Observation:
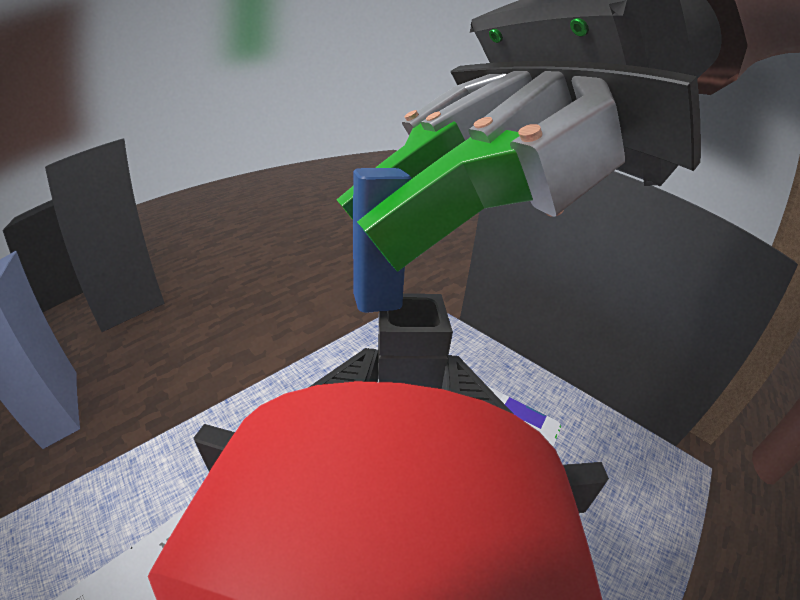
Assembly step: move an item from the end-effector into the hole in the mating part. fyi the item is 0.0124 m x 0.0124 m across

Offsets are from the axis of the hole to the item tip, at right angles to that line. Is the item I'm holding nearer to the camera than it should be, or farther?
It's farther than it should be.
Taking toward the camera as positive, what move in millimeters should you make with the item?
1 mm
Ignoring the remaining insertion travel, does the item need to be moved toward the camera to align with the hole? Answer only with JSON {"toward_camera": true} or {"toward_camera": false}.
{"toward_camera": true}
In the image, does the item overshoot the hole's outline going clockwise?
No.
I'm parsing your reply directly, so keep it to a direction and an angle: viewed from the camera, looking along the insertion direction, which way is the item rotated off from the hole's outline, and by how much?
counterclockwise 11°
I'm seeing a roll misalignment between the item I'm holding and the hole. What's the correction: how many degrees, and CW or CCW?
11° CW
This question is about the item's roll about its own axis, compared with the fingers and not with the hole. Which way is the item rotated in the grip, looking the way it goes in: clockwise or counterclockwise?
clockwise
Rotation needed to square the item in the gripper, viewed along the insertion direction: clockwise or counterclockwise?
Counterclockwise
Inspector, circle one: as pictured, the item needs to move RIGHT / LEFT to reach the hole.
Right
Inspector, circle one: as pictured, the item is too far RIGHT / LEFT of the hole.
Left
